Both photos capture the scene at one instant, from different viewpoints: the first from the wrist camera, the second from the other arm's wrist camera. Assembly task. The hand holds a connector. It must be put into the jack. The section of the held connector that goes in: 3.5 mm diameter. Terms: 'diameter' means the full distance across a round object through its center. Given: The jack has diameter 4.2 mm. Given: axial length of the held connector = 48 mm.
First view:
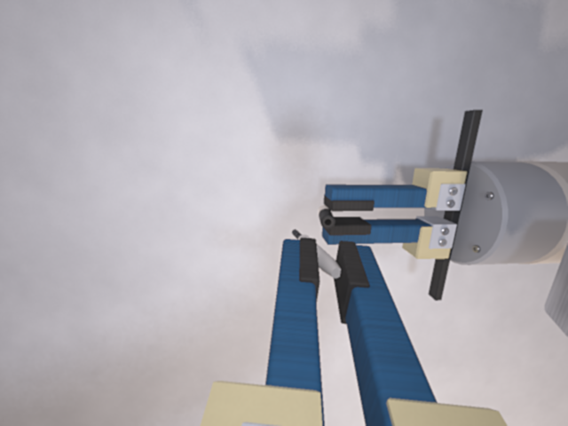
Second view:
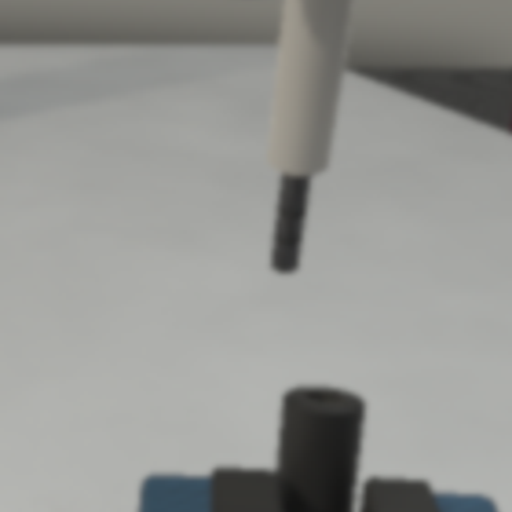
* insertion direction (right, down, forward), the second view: [-0.05, 0.96, 0.28]
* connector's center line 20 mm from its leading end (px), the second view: (305, 110)
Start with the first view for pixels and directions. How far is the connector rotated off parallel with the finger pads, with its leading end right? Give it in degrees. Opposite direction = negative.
-21
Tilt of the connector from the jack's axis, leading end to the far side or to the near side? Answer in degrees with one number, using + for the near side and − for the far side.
4
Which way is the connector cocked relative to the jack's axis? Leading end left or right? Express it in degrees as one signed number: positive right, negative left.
-20
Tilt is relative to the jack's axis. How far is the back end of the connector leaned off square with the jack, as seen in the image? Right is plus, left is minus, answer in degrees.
20°
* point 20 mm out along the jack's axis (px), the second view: (344, 203)
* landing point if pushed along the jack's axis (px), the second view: (277, 346)
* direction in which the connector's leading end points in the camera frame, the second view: [-0.04, 0.80, 0.60]
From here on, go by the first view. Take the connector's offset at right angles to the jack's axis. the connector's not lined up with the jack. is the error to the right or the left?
to the left
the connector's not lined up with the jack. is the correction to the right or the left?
to the right
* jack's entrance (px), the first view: (328, 222)
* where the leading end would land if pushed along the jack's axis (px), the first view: (294, 226)
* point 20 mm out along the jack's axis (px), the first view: (332, 234)
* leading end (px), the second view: (283, 269)
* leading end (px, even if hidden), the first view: (294, 231)
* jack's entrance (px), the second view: (324, 396)
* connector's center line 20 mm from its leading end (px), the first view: (308, 245)
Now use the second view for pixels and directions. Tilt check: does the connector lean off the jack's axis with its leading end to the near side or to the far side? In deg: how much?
20° to the far side
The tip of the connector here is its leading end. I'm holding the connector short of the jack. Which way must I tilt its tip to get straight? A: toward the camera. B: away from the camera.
A
